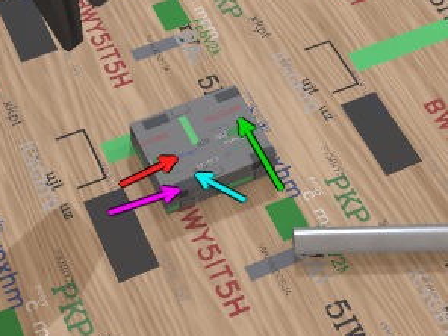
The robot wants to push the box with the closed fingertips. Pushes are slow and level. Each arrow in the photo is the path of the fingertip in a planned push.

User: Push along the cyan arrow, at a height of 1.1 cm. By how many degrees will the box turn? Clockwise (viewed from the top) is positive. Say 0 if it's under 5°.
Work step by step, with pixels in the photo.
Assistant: The push goes from [243, 199] to [198, 175].
In the photo, it goes mostly left.
The center of mass is at [202, 147].
The push's line passes below the center of mass.
Pushing left, below the center of mass, turns it clockwise.
Answer: 20
